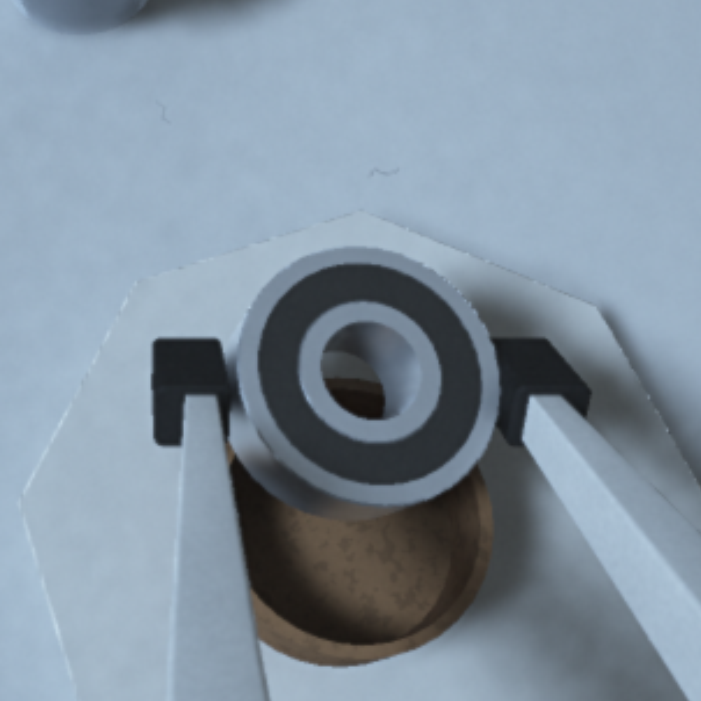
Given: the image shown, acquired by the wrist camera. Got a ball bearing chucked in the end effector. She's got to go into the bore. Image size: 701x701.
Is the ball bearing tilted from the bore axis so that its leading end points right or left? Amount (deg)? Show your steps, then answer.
Leading end at (339, 396)
10 mm back along its center line: (362, 376)
If it were straight, that would be at (353, 372)
The difference has a component of 8.6 px right
At about 7.85 px/mm, that's 8.6 / 7.85 = 1.1 mm
Its tail end leans asin(1.1 / 10) = 6° that way, so its leading end points left
Answer: Left, 6°
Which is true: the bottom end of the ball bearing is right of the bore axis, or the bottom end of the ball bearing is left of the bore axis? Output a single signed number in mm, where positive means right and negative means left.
-0.7
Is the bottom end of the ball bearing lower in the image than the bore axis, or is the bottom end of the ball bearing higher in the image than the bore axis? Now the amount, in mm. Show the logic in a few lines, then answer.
Leading end at (339, 396), bore at (351, 510)
Gap along the axis ≈ 2.2 mm
Pushed straight in, it lands at (336, 401)
Its miss has a component of 110.1 px up in the image
Scale that way ≈ 7.21 px/mm
Offset = 110.1 / 7.21 = 15.3 mm
Answer: Higher, 15.3 mm
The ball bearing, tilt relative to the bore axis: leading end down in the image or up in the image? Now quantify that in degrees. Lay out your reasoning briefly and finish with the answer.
Leading end at (339, 396)
10 mm back along its center line: (362, 376)
If it were straight, that would be at (353, 372)
The difference has a component of 4.7 px down in the image
At about 7.45 px/mm, that's 4.7 / 7.45 = 0.6 mm
Its tail end leans asin(0.6 / 10) = 3° that way, so its leading end points up in the image
Answer: Up, 3°
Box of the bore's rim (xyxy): [223, 389, 480, 644]
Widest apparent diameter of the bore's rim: 267 px
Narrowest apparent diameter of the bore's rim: 245 px
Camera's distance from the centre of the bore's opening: 13.9 cm
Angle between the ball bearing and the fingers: 44°
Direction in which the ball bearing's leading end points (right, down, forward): [-0.10, 0.33, 0.94]
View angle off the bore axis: 16°
